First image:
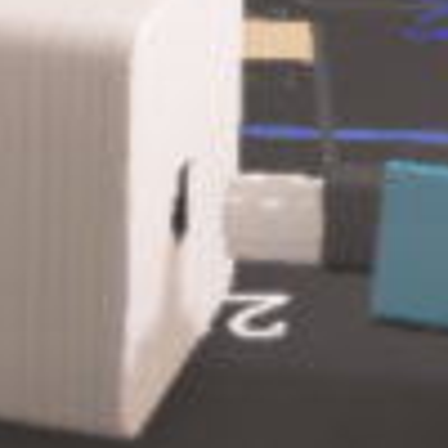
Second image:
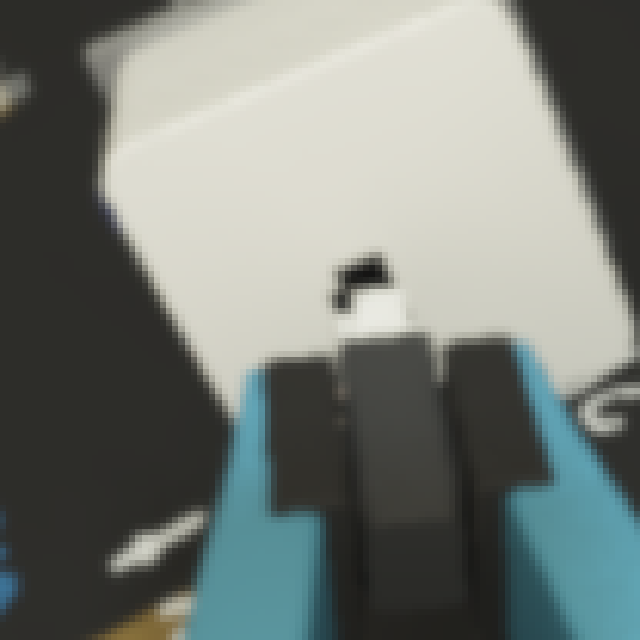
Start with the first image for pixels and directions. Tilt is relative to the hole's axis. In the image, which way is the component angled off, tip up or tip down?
Tip down
